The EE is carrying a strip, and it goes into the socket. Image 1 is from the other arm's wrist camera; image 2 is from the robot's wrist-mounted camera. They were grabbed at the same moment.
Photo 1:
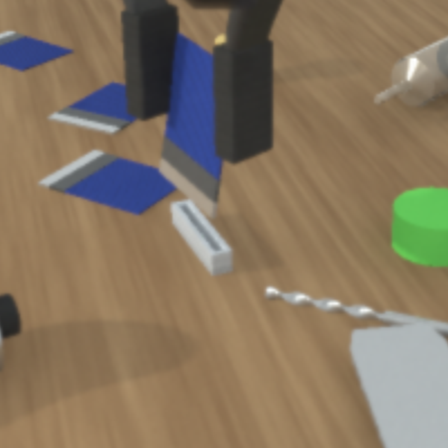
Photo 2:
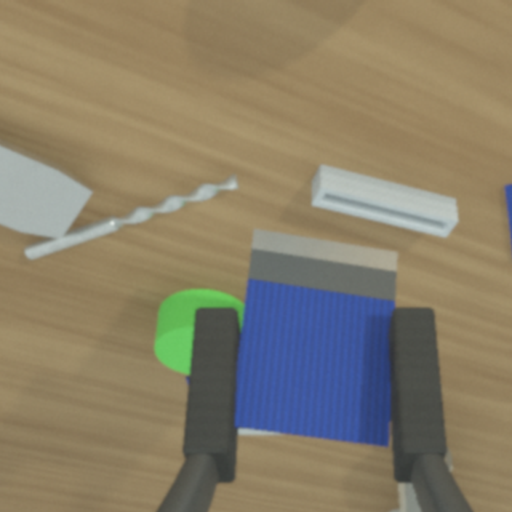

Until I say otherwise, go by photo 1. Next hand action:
Swing the strip's tail end 8.9° left, pivoting on its leading end. Roll it 8.8° clockwise, as seen from its tail end. Move the strip 3.3 mm right and 19.0 mm away from the camera. Then guide it straight in.

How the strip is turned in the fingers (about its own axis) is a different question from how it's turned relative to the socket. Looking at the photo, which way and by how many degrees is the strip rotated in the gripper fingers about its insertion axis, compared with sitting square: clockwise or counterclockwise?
clockwise, 10.3°

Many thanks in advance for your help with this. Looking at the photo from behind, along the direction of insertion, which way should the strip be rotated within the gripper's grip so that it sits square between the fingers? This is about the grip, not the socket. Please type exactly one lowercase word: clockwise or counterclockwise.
counterclockwise
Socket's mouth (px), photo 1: (200, 225)
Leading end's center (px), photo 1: (186, 193)
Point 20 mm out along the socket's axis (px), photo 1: (198, 158)
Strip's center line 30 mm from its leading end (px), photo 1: (202, 78)
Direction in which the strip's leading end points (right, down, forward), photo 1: [-0.17, 0.91, 0.38]
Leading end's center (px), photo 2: (326, 242)
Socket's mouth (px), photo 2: (385, 213)
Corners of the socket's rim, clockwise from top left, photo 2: (325, 194), (448, 224), (442, 231), (321, 201)
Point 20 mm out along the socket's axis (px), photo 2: (390, 291)
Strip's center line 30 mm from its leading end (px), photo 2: (313, 397)
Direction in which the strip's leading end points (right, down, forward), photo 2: [0.08, -0.92, 0.39]
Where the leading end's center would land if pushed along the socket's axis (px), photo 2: (325, 161)
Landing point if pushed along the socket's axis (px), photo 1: (188, 263)

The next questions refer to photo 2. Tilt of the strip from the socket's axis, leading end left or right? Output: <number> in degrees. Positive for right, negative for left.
4.9

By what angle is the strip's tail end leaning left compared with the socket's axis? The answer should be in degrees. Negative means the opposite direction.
4.9

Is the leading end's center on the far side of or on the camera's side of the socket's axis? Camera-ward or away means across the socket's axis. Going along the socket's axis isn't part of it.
Camera's side

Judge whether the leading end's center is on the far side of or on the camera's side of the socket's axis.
Camera's side
